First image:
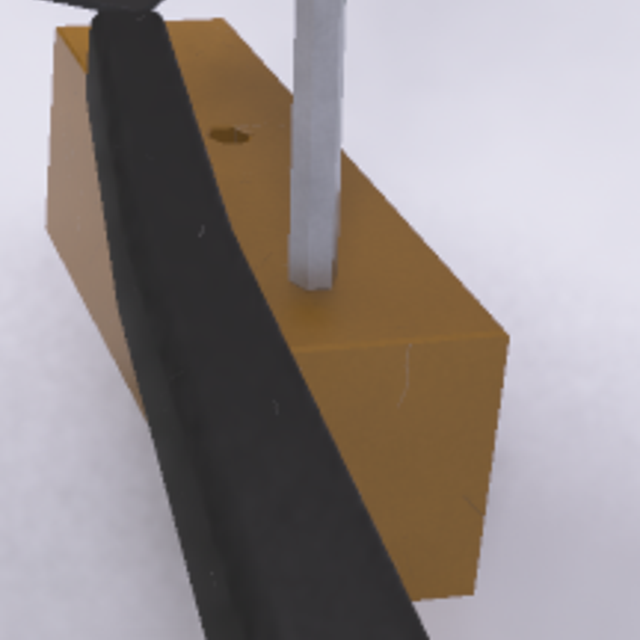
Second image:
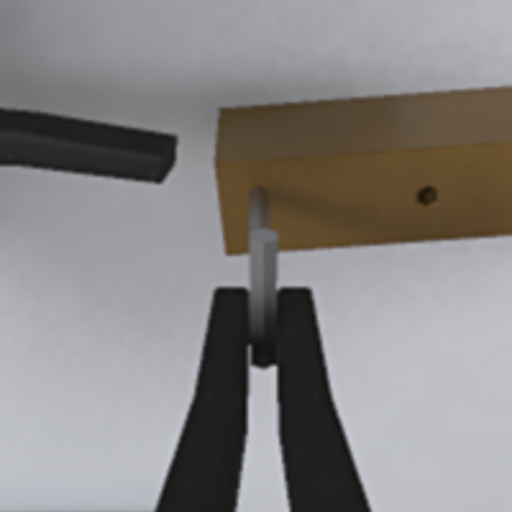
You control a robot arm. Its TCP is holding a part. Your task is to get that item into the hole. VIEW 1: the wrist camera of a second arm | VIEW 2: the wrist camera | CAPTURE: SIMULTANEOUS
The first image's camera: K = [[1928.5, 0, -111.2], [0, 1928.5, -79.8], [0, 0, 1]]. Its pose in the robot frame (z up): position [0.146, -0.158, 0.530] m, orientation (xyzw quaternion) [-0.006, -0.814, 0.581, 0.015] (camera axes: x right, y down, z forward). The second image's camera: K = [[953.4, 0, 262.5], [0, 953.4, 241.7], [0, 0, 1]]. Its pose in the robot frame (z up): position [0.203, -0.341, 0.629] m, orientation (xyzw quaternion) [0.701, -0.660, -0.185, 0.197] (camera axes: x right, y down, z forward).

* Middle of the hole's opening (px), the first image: [229, 133]
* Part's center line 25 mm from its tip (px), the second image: [260, 242]
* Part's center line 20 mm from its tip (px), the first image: [317, 117]
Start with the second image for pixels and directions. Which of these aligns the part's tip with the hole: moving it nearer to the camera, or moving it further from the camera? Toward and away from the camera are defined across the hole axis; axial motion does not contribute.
Further
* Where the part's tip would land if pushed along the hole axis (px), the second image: [258, 191]
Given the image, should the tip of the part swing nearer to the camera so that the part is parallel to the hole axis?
Yes
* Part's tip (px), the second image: [258, 194]
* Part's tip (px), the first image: [312, 281]
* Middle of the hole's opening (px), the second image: [428, 196]
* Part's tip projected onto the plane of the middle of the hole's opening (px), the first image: [311, 295]
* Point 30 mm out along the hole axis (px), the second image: [448, 261]
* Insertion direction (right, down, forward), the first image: [-0.02, 0.95, 0.33]
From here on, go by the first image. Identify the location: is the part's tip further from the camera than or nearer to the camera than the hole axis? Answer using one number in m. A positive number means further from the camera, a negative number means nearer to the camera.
-0.0406
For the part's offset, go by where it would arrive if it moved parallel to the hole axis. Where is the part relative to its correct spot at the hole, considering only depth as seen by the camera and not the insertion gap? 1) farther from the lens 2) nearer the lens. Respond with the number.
2
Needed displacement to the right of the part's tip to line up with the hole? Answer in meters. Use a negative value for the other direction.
-0.0115
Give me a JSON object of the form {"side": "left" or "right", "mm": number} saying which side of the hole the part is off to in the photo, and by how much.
{"side": "right", "mm": 11.5}
